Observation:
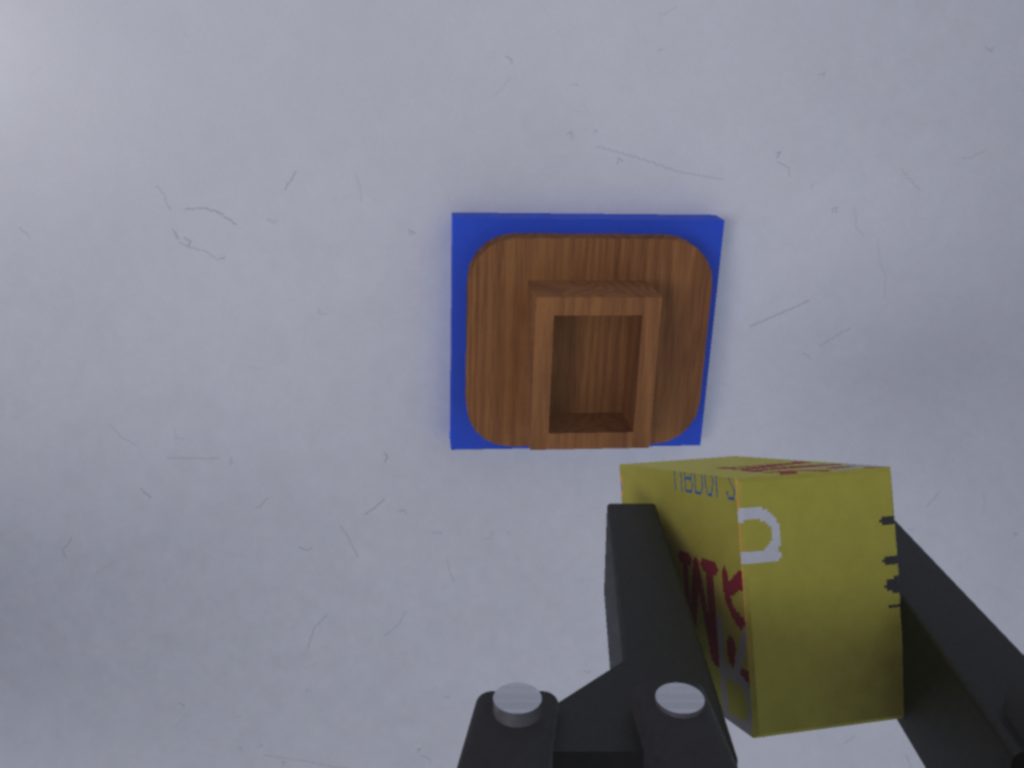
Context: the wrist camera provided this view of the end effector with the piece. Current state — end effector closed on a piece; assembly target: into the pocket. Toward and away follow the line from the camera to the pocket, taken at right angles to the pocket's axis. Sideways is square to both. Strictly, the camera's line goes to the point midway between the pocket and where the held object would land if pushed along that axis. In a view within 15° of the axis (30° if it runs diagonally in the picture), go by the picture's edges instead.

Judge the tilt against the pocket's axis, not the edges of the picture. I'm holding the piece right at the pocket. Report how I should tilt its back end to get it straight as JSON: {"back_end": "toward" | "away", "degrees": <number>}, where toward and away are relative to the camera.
{"back_end": "away", "degrees": 18}
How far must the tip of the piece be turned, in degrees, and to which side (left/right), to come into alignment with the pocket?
16 degrees, right
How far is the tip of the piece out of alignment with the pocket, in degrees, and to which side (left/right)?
16 degrees, left
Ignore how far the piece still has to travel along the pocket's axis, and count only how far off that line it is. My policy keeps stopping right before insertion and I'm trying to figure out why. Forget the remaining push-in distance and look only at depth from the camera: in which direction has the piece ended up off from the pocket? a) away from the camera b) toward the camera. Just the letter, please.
b
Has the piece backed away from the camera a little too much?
No
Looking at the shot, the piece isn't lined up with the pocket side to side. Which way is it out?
Left
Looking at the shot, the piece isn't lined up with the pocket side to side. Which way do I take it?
Right
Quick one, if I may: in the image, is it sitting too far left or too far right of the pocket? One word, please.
left
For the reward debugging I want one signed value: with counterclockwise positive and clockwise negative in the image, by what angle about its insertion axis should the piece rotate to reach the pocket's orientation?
-2°
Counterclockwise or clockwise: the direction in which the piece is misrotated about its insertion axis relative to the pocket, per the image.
counterclockwise
